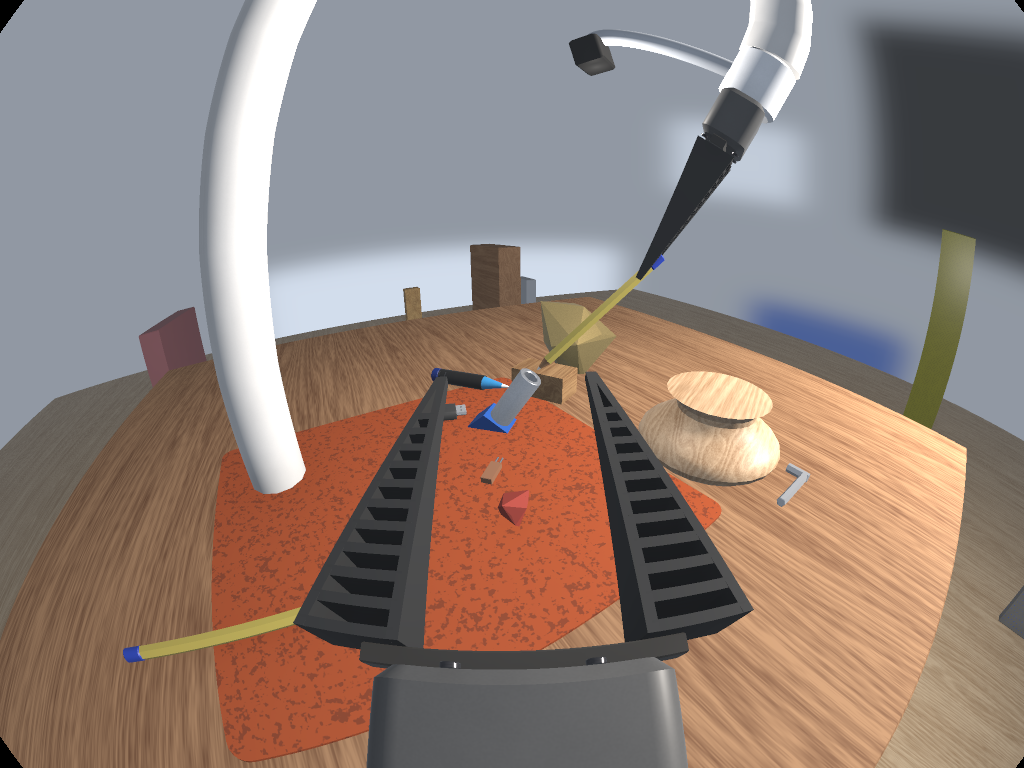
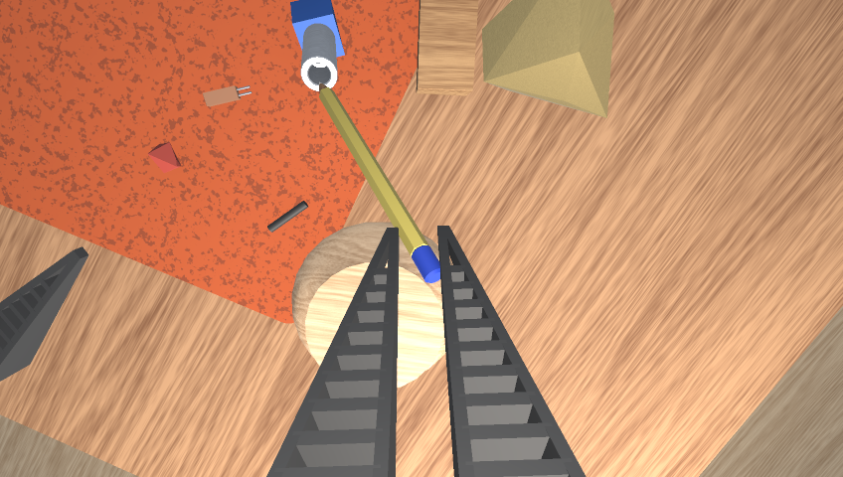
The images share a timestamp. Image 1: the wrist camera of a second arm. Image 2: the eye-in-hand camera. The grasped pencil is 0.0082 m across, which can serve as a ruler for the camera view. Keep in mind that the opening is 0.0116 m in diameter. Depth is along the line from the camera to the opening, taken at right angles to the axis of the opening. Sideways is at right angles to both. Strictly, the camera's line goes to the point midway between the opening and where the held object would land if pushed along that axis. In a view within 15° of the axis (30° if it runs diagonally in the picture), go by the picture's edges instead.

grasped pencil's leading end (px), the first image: (537, 369)
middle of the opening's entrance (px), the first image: (531, 376)
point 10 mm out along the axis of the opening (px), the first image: (538, 367)
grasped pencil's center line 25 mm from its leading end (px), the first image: (561, 348)
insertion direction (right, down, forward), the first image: [-0.52, 0.70, 0.49]
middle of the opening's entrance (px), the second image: (319, 74)
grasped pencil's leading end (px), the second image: (319, 82)
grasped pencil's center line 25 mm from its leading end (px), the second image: (336, 110)
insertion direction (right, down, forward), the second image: [-0.16, -0.70, 0.69]
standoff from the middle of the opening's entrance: 7.9 mm
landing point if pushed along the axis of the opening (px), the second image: (319, 76)
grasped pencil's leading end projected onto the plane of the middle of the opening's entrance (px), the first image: (531, 377)
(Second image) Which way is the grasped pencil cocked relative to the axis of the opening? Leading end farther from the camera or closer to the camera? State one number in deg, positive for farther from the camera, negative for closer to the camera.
-5.4
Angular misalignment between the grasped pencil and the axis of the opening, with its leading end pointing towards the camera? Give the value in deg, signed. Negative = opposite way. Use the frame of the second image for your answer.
5.4
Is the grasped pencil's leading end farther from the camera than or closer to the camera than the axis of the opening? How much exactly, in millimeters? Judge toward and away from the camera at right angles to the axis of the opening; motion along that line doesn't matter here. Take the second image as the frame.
0.7 mm farther
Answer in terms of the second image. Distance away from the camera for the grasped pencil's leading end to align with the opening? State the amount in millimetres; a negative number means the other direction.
-0.7
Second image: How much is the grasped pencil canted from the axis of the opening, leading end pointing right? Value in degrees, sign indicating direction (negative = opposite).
-18.4
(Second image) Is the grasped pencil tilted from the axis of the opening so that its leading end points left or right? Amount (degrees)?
18.4° left
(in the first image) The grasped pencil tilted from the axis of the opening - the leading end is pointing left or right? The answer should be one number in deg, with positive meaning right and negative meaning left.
-10.7
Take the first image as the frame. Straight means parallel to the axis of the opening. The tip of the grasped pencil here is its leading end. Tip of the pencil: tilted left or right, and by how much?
Left by 10.7°
